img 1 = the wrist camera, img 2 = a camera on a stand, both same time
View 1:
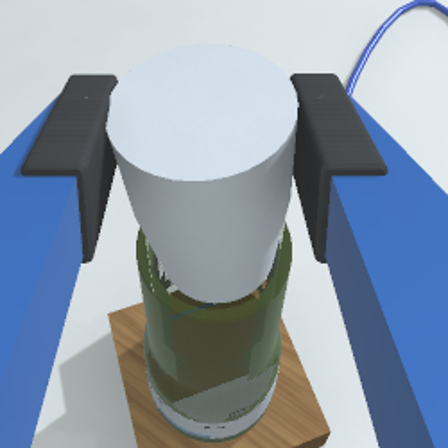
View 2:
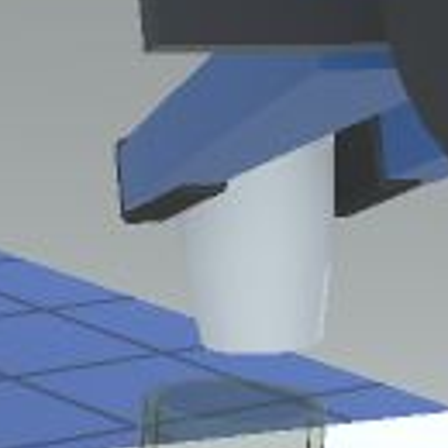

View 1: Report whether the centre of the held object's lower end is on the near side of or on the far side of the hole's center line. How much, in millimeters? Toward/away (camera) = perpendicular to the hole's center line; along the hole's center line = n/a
near side, 8.0 mm

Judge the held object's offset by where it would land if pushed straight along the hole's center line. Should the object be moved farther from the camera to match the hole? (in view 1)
Yes
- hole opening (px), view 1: (214, 242)
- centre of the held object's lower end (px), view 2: (261, 340)
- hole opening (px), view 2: (234, 401)
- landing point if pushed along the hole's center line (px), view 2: (256, 414)
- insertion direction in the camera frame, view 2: [-0.08, 0.97, 0.23]
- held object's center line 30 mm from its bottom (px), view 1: (203, 129)
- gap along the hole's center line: 12.6 mm

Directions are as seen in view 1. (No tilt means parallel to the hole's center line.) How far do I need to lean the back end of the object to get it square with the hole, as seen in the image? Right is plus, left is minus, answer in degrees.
5°
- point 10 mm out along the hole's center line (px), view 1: (214, 215)
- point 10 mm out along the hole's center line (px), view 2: (238, 343)
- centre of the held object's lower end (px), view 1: (217, 249)
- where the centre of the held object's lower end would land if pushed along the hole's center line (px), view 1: (216, 282)

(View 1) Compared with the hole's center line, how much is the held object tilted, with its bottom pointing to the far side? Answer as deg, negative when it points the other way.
-4
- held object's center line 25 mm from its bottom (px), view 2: (255, 190)

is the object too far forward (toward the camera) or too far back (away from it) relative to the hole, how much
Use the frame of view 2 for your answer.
too far forward, 7.2 mm

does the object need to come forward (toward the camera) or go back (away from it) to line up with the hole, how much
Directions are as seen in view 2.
back, 7.2 mm
